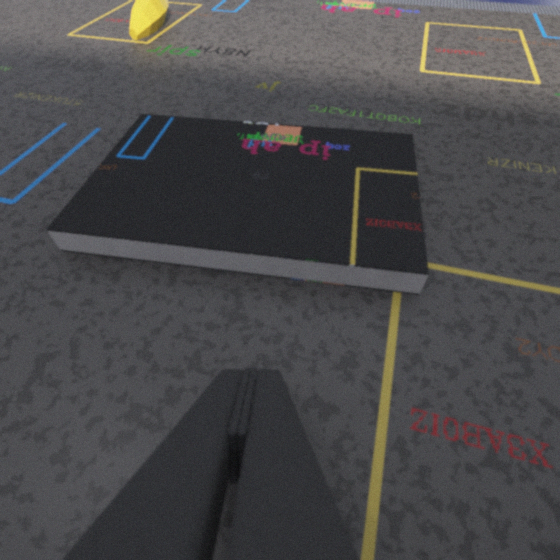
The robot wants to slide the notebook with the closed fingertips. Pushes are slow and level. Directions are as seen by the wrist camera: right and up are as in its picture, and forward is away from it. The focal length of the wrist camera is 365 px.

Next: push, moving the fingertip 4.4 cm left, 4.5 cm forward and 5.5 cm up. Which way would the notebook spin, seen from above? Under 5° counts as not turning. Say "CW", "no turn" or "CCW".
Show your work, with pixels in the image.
The push goes from (251, 386) to (156, 225).
In the image, it goes mostly up.
The center of mass is at (253, 186).
The push's line passes left of the center of mass.
Pushing up, left of the center of mass, turns it clockwise.
Answer: CW
